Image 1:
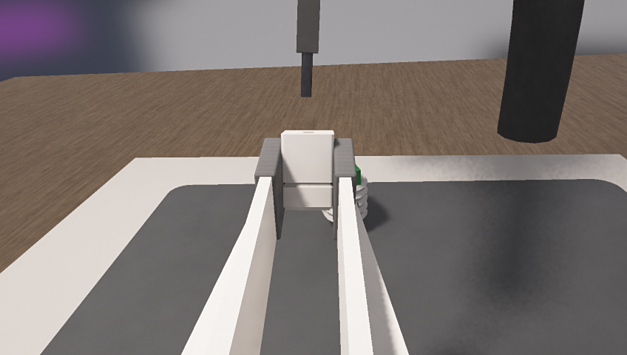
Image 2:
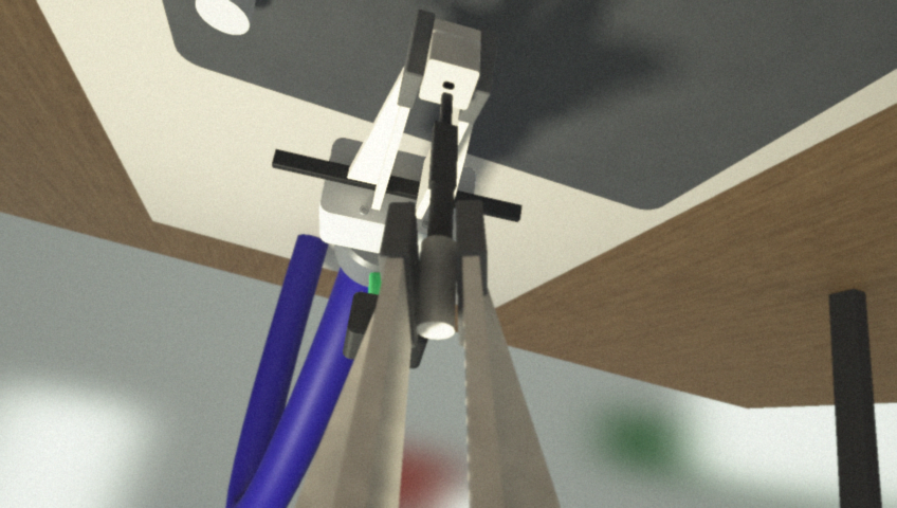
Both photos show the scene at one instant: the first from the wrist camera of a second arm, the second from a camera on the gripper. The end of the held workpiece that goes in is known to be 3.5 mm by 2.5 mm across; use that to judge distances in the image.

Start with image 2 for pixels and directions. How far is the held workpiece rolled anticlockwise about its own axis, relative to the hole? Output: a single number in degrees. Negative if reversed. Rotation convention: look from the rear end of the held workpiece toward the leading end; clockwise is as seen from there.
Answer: 0
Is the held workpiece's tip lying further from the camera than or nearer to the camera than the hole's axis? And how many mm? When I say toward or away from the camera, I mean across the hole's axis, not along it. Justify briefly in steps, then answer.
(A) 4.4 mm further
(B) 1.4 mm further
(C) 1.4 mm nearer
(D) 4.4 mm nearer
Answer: Image 2: leading end at [447, 95], hole at [448, 85]
Image 1: leading end at [306, 97], hole at [308, 132]
Let g be the gap along the axis, d the offset away from image 2's camera, and s the offset to the right in image 2
s ≈ -0.2 mm
In image 2 it looks 2.9 mm out along the axis: 0.59 g + 0.81 d = 2.9
In image 1 it looks 11.3 mm out along the axis: 1.0 g - 0.08 d + 0.01 s = 11.3
Solving: g = 11.0 mm, d = -4.4 mm
So: D
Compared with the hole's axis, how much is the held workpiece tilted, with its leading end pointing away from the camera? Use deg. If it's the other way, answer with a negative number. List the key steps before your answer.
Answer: If it were straight, the held workpiece would be seen about 37° from end-on
It's seen about 38° from end-on
Its rear end leans 38 - 37 = 1° further from the camera, so its leading end points nearer to the camera
So: -1
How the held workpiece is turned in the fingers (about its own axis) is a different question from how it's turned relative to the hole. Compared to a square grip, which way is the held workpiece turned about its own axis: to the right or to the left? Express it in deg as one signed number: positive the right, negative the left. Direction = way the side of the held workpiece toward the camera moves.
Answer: +17
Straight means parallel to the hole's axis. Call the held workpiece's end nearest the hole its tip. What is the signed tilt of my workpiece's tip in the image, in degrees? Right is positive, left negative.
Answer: -2°
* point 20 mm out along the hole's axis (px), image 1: [308, 67]
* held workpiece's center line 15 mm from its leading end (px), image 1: [307, 48]
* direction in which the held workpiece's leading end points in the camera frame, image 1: [-0.04, 0.98, 0.21]
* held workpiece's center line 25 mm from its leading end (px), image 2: [444, 156]
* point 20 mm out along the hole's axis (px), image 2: [444, 127]
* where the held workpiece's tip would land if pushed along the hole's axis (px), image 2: [449, 73]
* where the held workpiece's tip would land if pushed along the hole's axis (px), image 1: [306, 131]
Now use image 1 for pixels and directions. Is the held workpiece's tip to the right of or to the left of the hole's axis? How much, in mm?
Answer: left, 0.7 mm
